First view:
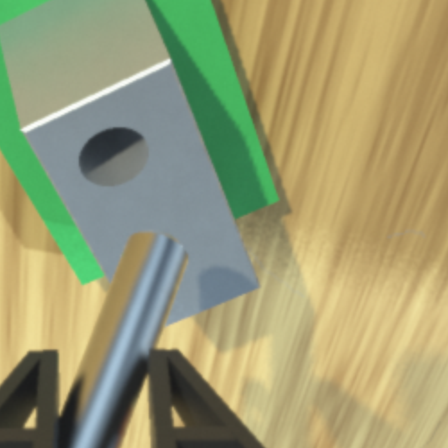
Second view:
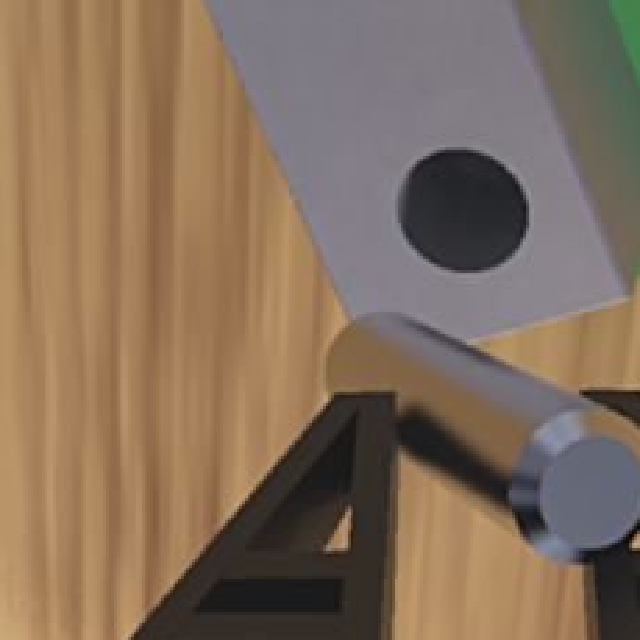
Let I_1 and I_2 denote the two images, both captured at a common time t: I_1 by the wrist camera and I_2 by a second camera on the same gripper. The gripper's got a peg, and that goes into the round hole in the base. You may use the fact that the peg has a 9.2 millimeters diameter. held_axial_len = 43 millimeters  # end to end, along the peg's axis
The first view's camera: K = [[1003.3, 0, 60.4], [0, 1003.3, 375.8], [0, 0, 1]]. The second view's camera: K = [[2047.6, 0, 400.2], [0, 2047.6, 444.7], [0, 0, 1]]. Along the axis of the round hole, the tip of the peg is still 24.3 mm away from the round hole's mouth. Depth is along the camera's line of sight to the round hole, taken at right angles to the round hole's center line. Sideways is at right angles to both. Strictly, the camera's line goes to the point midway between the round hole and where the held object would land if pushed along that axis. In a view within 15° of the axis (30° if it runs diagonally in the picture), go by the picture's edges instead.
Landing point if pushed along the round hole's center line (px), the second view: [441, 237]
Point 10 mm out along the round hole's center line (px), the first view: [126, 196]
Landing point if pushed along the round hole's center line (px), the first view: [125, 143]
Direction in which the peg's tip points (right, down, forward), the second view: [-0.30, -0.20, 0.93]
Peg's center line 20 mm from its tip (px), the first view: [115, 364]

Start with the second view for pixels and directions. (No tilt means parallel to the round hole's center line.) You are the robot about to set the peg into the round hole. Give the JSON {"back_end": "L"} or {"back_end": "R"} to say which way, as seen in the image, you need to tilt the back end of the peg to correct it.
{"back_end": "L"}

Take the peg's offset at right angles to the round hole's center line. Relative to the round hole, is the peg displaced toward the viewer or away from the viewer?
Away from the viewer

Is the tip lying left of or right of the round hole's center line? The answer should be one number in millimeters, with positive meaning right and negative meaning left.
-0.7
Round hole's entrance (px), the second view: [462, 211]
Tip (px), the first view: [160, 243]
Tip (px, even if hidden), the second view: [377, 368]

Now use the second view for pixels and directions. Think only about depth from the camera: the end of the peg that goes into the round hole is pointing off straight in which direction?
Away from the camera
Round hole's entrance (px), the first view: [113, 157]
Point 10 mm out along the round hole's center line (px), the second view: [438, 261]
